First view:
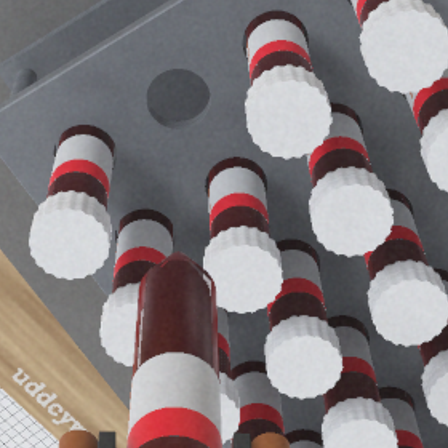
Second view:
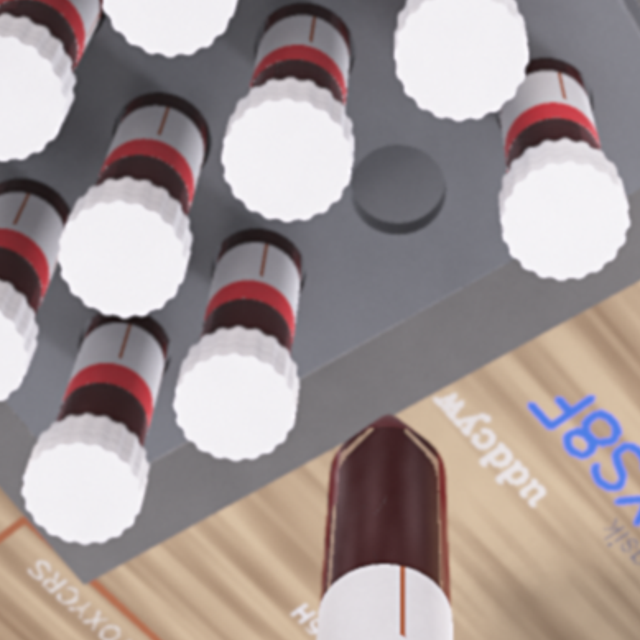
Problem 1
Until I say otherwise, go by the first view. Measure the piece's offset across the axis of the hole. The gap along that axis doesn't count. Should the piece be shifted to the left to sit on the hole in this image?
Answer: Yes
